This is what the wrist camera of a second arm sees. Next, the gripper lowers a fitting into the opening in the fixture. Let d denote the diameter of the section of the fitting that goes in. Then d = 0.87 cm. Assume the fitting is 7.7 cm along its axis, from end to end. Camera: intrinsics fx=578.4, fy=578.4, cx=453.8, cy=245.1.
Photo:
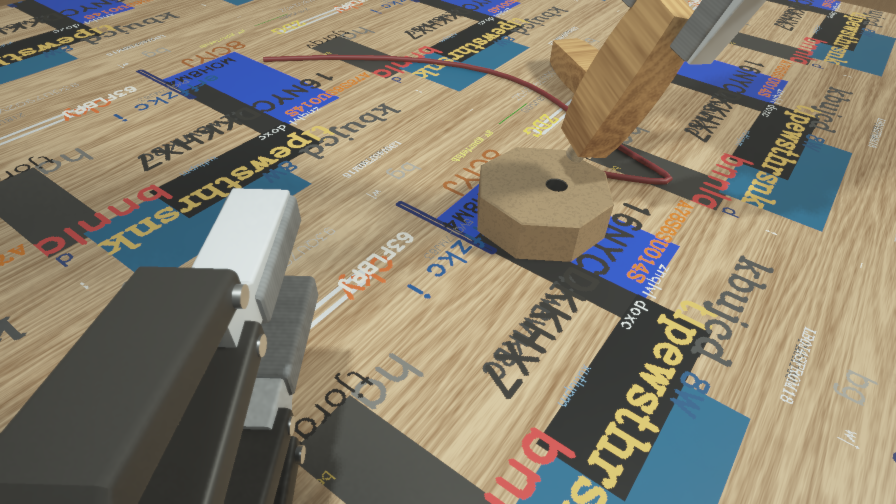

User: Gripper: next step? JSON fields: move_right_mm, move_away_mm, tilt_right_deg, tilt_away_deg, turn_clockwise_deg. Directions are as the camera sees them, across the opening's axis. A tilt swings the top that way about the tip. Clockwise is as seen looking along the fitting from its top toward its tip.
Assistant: {"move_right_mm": -5.0, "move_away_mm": -6.9, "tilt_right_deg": -19, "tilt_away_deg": 2, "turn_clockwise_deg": 0}
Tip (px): (573, 156)
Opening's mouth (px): (556, 184)
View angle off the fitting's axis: 58°
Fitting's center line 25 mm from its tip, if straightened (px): (584, 107)
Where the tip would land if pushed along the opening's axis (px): (568, 178)
